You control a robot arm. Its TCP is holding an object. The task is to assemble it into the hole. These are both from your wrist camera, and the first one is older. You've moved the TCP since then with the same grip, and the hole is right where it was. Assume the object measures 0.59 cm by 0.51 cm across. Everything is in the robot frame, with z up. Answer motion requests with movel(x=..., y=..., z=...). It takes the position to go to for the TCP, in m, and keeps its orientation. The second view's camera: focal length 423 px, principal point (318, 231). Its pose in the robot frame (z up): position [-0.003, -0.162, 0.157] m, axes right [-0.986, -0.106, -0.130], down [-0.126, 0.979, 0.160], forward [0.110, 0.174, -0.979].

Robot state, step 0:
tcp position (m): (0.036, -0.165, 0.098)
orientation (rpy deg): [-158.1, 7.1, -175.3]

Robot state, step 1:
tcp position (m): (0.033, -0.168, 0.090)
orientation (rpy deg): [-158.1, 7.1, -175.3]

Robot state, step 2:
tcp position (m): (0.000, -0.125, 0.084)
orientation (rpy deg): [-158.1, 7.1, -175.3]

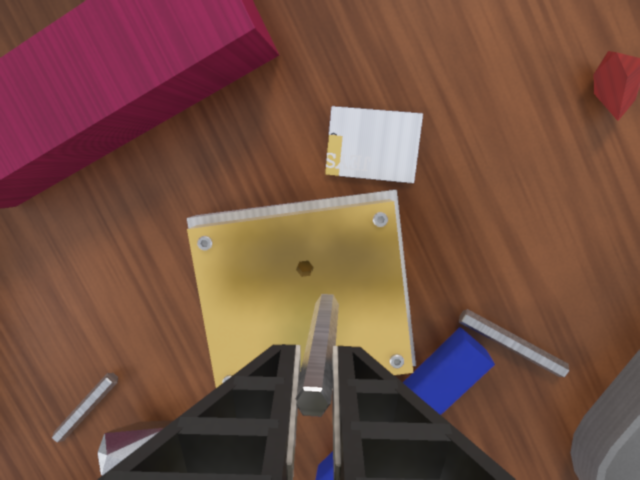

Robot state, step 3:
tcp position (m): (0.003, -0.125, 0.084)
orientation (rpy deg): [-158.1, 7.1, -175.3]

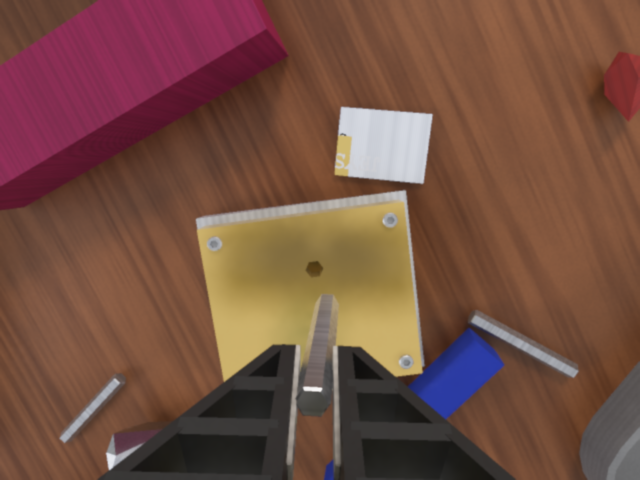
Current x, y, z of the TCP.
(0.003, -0.125, 0.084)
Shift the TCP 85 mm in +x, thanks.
movel(x=0.088, y=-0.125, z=0.084)
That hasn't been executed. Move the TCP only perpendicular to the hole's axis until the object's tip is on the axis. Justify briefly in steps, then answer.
Now at (0.003, -0.125, 0.084)
Move by (0.004, 0.001, 0.001)
x: 0.003 + 0.004 = 0.007
y: -0.125 + 0.001 = -0.124
z: 0.084 + 0.001 = 0.085
=> movel(x=0.007, y=-0.124, z=0.085)
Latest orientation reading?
[-158.1, 7.1, -175.3]
